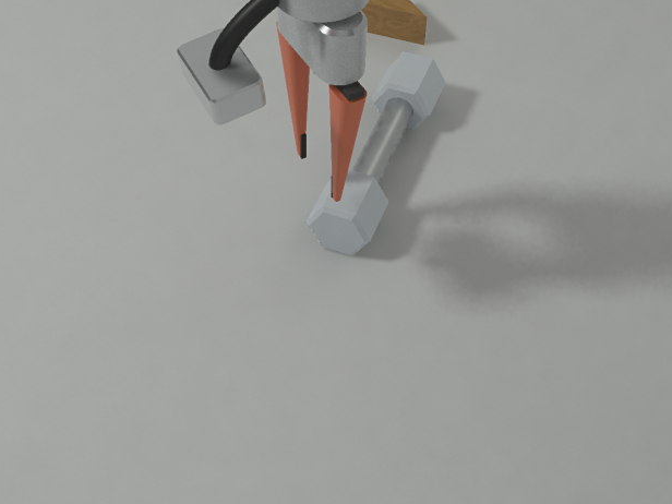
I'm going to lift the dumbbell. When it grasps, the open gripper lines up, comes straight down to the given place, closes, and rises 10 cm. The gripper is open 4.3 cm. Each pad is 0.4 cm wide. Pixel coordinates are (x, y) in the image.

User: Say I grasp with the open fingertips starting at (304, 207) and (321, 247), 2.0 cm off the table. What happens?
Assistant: It slips out as the fingers close.
